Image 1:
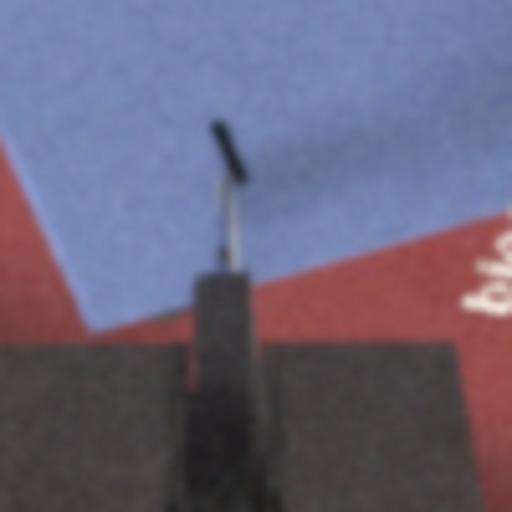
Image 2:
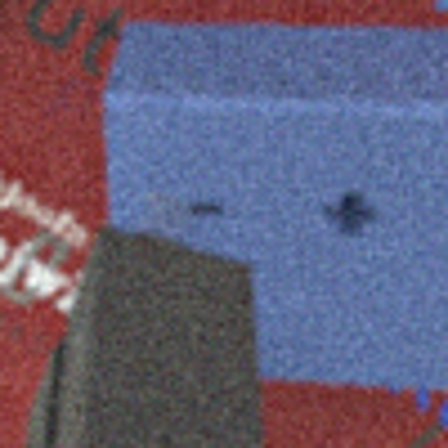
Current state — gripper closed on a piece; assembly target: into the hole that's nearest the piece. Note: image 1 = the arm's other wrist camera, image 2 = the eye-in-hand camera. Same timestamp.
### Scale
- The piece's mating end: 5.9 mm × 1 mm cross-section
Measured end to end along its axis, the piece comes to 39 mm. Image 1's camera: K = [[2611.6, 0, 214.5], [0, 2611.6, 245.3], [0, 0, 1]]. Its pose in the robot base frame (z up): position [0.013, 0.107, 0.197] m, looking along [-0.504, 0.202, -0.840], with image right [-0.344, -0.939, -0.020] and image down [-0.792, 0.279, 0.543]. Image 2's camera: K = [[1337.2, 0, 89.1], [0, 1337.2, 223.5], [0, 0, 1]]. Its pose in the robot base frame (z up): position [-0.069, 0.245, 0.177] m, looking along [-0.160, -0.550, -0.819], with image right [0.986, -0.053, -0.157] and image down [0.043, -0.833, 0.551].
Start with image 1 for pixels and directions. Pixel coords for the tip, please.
x=228, y=202
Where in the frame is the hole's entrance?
x=229, y=152
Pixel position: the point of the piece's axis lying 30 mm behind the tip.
x=226, y=456
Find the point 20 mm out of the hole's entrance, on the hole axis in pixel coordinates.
x=225, y=297
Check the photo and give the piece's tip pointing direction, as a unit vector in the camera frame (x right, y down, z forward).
[0.01, -0.60, 0.80]
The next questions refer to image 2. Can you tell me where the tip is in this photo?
x=172, y=199
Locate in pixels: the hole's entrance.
x=201, y=208
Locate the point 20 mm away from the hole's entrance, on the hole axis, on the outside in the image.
x=187, y=295
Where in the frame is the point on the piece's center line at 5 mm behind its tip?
x=165, y=218
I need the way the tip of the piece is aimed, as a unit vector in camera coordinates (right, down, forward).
[0.22, -0.54, 0.81]
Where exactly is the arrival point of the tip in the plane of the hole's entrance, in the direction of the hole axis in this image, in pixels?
x=172, y=198
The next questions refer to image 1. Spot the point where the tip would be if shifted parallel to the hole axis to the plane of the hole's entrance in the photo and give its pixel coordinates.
x=228, y=200
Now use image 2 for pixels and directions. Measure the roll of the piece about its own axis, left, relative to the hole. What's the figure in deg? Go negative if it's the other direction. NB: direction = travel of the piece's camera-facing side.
-15
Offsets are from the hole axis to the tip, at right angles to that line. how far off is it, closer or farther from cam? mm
closer, 1 mm
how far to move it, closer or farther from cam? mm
farther, 1 mm
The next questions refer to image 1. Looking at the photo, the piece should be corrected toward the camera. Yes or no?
Yes
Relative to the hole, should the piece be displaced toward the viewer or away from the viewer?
Toward the viewer
